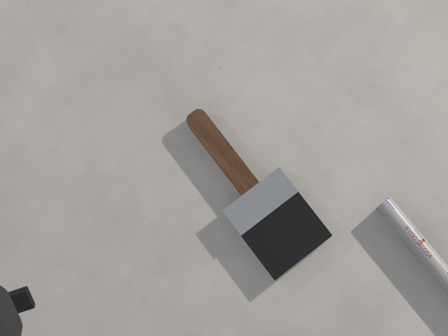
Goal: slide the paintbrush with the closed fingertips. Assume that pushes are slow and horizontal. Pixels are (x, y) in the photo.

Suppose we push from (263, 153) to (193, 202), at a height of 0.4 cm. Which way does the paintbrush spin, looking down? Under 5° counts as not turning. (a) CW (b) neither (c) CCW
c
